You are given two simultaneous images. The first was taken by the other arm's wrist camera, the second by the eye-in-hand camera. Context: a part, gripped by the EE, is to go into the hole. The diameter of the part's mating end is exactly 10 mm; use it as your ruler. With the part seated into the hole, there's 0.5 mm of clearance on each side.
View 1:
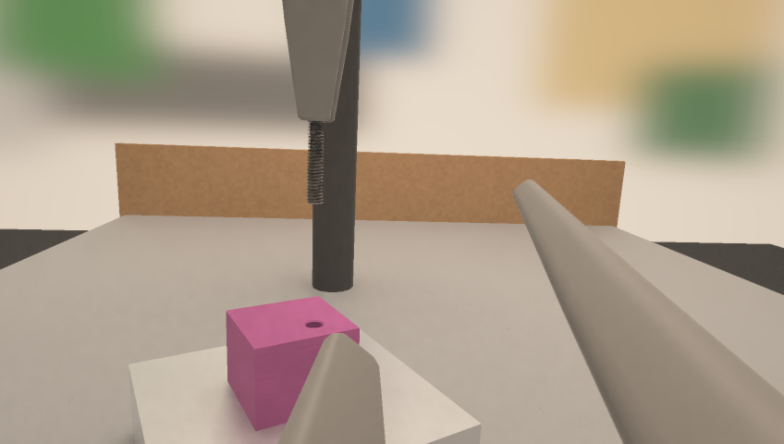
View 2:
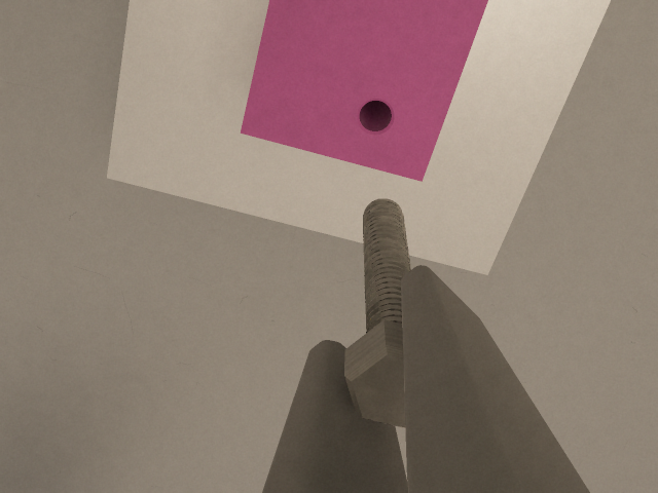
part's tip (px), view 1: (314, 203)
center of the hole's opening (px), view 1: (314, 323)
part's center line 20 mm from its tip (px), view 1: (315, 169)
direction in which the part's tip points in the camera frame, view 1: [-0.04, 0.98, 0.20]
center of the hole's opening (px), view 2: (375, 116)
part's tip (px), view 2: (382, 215)
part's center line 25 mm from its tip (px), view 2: (387, 267)
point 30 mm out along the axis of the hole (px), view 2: (378, 148)
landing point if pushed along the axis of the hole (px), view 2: (374, 116)
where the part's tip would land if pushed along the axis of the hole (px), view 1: (313, 323)
